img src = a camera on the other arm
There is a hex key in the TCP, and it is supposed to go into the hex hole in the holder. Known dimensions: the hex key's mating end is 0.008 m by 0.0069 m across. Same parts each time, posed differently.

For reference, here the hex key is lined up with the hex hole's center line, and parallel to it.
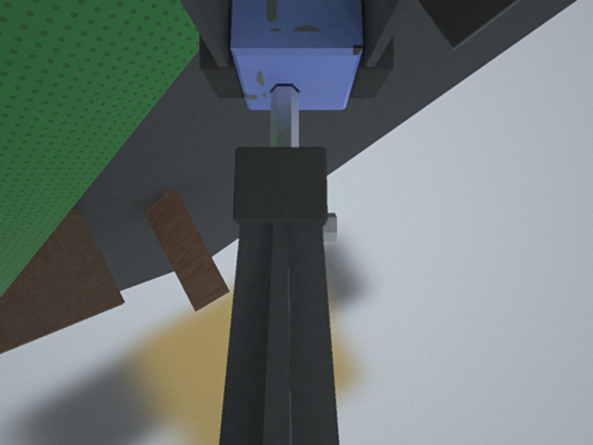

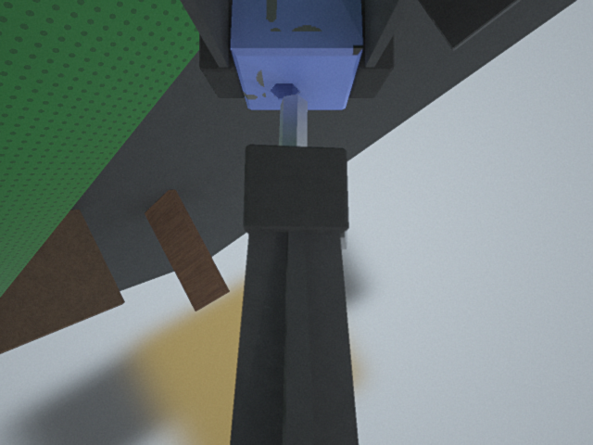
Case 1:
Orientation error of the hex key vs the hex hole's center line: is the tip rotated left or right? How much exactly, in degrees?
1.2° right

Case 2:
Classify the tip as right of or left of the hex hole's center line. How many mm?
3 mm right
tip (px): [293, 102]
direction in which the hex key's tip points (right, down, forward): [0.02, -0.96, 0.29]

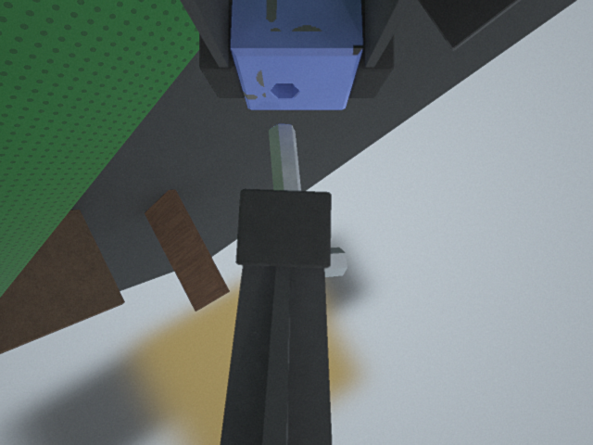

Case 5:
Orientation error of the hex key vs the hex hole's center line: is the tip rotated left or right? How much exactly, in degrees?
5.4° left

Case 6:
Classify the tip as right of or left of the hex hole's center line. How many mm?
1 mm left

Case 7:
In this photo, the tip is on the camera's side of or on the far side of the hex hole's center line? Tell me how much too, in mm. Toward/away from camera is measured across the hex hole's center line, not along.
3 mm to the far side
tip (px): [281, 129]
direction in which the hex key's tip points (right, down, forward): [-0.09, -0.98, 0.18]

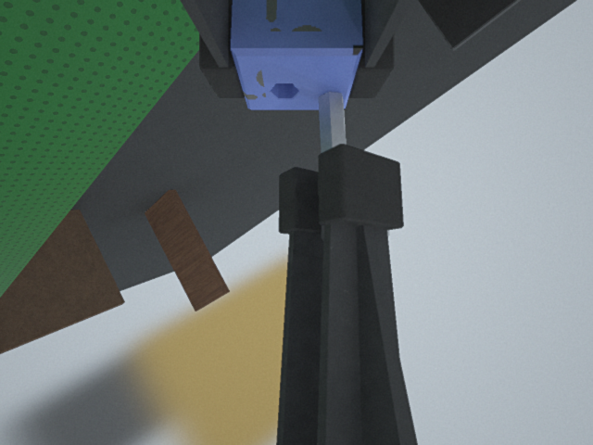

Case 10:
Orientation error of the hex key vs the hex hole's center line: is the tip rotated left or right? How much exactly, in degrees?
2.2° left

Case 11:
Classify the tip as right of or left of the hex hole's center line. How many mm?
13 mm right

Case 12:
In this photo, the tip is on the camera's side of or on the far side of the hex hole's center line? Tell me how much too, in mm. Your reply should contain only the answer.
3 mm to the far side
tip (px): [330, 97]
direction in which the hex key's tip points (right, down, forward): [-0.04, -0.99, 0.14]

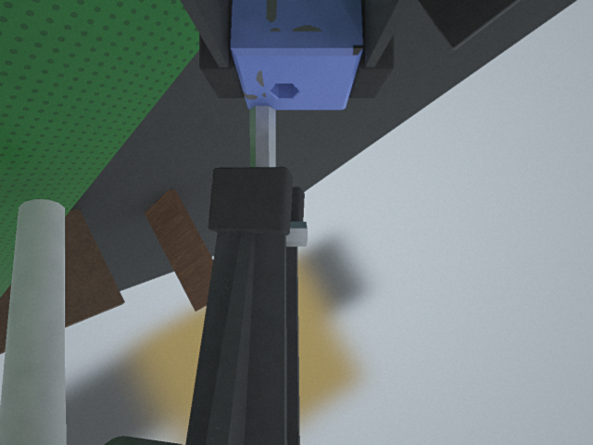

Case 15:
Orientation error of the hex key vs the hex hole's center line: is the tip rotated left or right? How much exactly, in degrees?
0.8° left

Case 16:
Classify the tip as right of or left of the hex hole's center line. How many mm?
7 mm left

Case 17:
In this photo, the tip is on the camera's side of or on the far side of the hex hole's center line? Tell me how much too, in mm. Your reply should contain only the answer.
8 mm to the far side
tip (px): [262, 108]
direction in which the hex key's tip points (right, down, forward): [0.00, -1.00, -0.03]
